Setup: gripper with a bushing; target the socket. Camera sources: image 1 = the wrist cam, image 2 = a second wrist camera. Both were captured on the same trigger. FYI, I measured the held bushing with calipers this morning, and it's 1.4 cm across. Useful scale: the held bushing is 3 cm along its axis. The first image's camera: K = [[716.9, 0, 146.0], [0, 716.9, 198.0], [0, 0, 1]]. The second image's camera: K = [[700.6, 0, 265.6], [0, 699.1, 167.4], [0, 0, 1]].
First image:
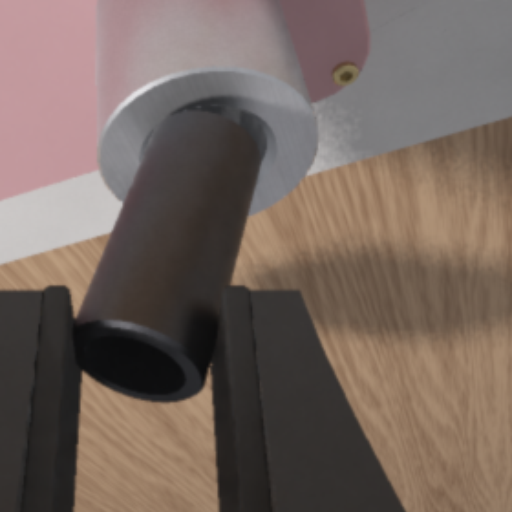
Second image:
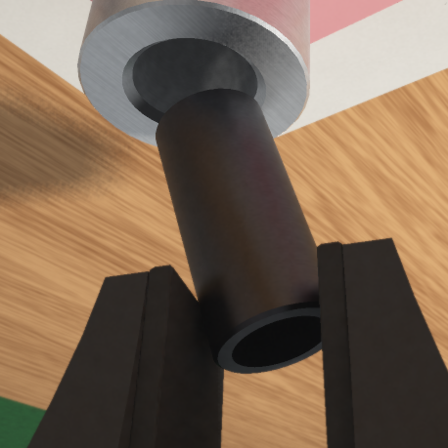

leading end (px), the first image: [204, 155]
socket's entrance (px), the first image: [208, 157]
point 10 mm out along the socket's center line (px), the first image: [216, 215]
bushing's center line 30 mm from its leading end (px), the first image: [135, 363]
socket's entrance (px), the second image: [194, 89]
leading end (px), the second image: [210, 129]
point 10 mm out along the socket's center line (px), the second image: [186, 153]
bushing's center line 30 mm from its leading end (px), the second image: [279, 339]
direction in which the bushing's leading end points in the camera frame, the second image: [-0.28, -0.75, 0.60]
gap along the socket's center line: 3.5 mm
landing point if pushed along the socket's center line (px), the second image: [212, 107]
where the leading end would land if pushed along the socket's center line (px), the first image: [201, 135]
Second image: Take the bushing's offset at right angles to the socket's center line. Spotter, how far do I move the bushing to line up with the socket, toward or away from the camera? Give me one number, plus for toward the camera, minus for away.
+3.2 mm
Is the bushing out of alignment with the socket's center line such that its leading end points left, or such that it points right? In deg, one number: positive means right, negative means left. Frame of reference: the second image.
-18
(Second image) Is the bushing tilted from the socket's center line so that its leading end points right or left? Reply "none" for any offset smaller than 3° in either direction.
left
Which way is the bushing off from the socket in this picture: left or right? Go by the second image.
right
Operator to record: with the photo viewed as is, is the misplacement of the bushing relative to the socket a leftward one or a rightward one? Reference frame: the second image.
Rightward
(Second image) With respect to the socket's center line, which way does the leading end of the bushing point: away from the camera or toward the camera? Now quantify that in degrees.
away, 7°
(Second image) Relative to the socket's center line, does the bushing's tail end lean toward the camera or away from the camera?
toward
